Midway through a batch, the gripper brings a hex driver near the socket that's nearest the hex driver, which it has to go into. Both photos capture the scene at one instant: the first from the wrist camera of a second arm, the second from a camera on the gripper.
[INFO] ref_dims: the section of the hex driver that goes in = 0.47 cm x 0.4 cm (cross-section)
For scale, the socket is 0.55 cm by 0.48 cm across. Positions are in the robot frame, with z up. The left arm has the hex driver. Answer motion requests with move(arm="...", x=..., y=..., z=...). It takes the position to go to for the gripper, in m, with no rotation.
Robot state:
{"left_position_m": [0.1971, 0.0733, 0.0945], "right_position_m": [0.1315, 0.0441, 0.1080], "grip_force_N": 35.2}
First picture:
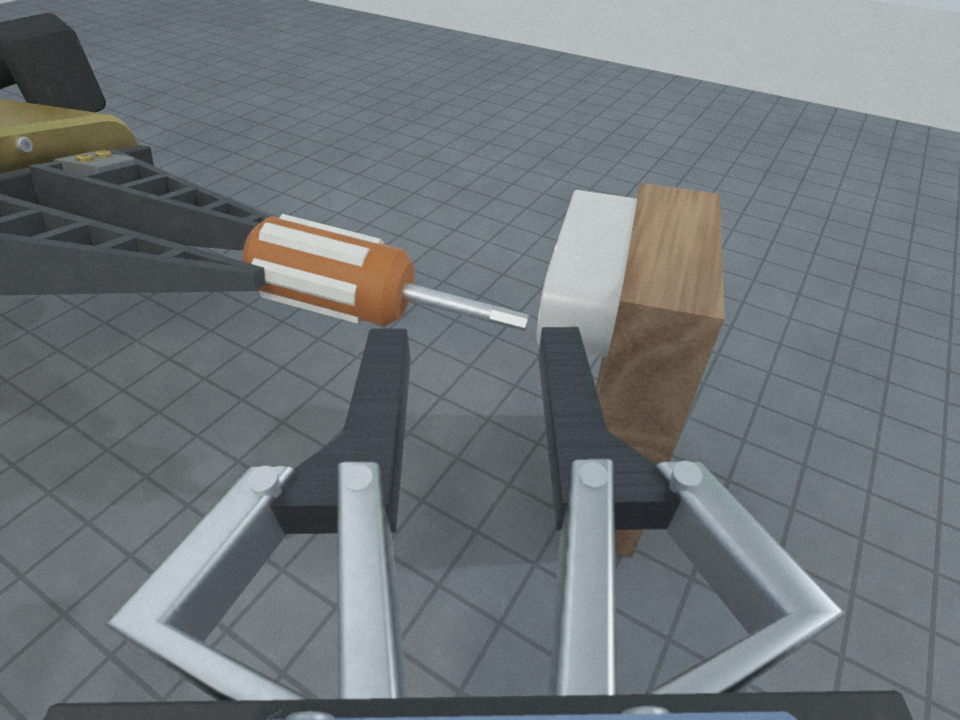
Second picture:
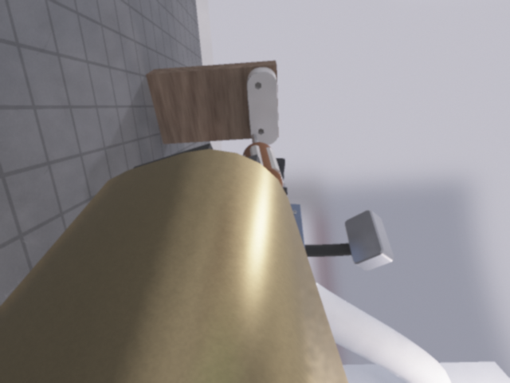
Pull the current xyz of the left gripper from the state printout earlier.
[0.1971, 0.0733, 0.0945]
